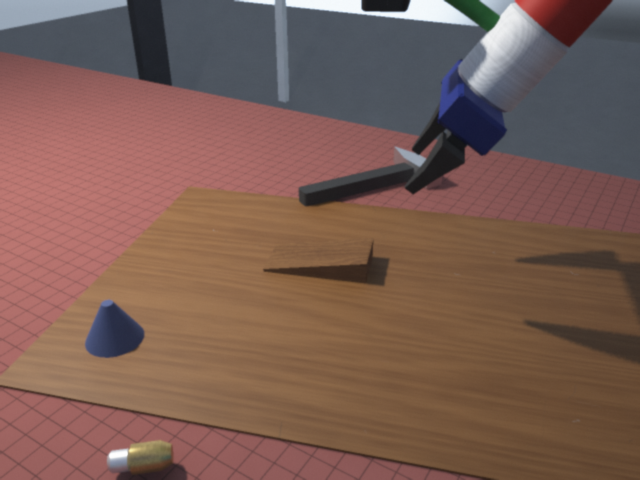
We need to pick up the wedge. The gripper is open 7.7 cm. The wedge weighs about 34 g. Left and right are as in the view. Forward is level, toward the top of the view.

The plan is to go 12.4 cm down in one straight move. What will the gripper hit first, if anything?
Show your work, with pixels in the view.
Path of the gripper's tip: (411, 170) to (402, 290)
Height above the table: 10.7 cm to -1.8 cm
After 10.5 cm, a finger hits the table at (403, 301).
Answer: The table
